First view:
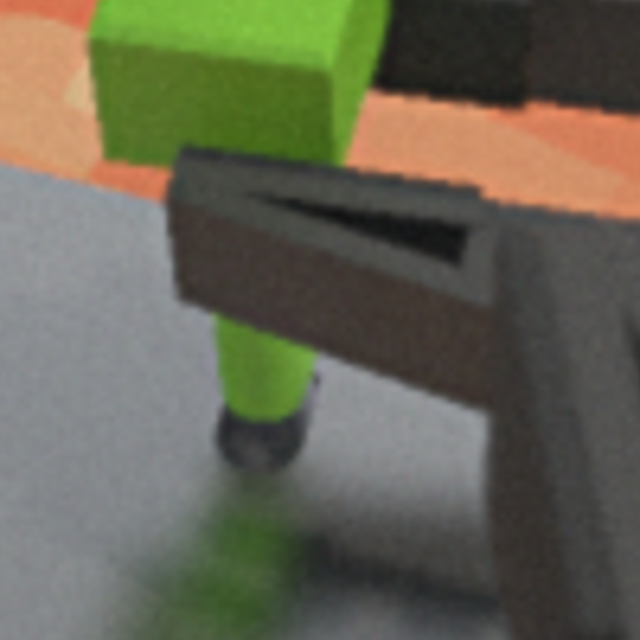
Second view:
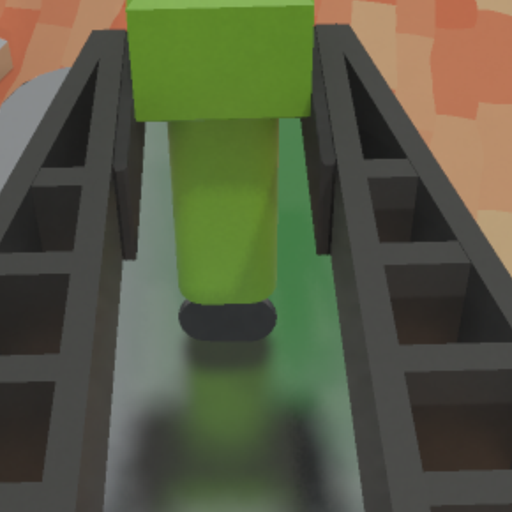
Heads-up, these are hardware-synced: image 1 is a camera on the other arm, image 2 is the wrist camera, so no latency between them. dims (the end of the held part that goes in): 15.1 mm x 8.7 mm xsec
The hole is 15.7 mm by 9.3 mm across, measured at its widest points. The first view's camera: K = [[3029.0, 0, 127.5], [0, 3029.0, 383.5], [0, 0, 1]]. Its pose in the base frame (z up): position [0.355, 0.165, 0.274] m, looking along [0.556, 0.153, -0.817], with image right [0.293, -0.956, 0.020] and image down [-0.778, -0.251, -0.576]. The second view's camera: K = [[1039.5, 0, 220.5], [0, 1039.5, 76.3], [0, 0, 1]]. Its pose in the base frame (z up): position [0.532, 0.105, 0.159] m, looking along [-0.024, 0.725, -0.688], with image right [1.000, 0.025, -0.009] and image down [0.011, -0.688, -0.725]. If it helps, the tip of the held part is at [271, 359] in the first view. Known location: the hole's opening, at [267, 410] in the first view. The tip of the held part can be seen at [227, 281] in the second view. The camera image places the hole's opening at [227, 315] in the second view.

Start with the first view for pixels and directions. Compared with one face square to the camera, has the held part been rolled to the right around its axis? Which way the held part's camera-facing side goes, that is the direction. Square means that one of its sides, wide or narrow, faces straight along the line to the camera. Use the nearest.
no
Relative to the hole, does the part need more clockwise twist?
Yes.
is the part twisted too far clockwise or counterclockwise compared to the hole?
counterclockwise
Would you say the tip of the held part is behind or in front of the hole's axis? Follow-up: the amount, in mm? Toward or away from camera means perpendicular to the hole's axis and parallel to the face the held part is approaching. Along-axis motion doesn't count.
0.0 mm
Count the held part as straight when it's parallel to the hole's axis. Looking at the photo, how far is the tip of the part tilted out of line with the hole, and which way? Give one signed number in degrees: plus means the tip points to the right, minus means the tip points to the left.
6°
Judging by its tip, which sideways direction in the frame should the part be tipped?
Left
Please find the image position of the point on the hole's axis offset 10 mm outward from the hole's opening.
[273, 354]
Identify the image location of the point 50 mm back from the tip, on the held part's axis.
[241, 18]
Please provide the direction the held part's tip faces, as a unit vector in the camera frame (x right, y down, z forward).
[0.09, 0.59, 0.80]
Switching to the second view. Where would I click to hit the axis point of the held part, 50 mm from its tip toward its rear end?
[220, 7]
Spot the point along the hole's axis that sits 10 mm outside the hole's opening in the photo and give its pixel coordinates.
[227, 278]
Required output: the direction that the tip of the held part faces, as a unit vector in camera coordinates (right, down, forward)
[0.02, 0.80, 0.60]
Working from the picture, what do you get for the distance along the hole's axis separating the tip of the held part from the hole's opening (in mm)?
9.0 mm
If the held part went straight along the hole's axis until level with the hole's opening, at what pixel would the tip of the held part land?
[227, 315]
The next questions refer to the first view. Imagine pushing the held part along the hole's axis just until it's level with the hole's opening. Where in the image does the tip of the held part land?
[266, 410]
